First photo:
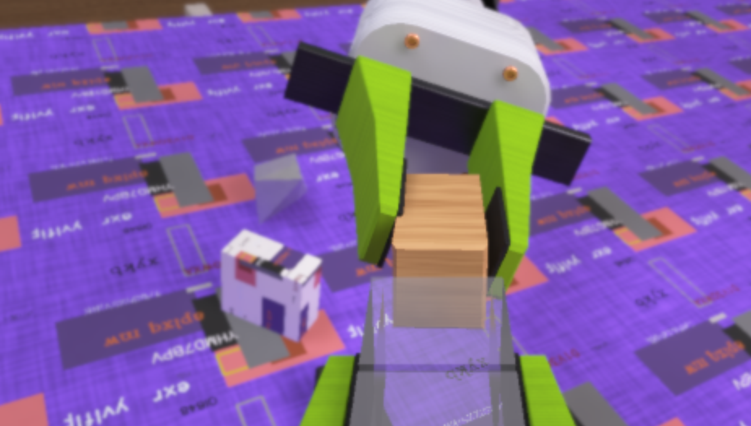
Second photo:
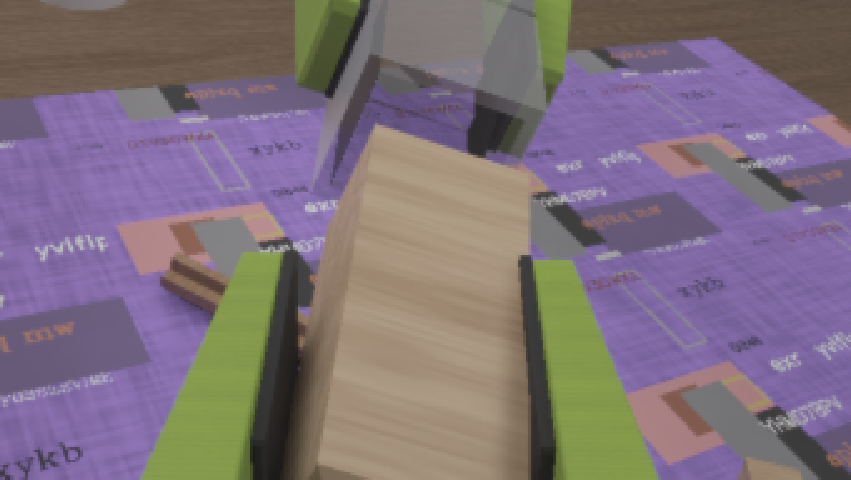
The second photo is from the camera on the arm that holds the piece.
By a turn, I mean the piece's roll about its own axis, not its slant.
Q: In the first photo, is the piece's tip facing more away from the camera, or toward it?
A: Toward
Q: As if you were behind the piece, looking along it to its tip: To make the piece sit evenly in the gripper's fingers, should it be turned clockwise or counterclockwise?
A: Counterclockwise
